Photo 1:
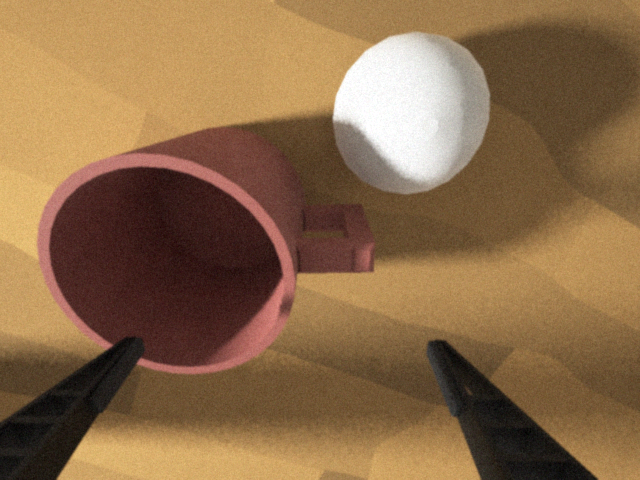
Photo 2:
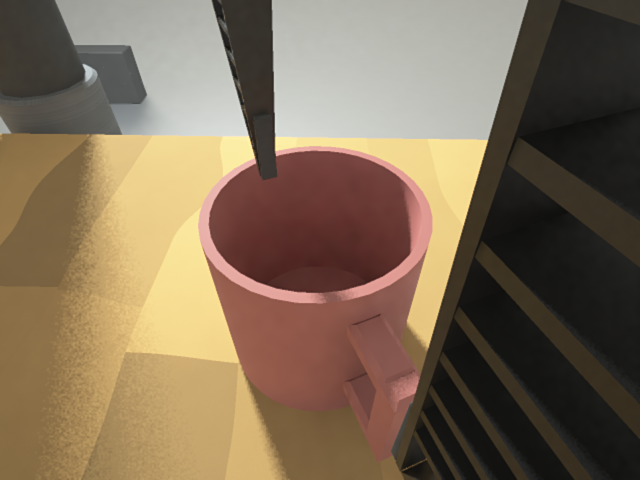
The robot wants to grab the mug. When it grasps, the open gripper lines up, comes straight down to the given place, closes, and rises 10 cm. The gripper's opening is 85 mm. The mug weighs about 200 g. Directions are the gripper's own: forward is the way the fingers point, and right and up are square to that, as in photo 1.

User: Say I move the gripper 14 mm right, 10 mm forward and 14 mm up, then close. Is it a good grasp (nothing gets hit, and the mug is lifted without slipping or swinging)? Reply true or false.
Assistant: false
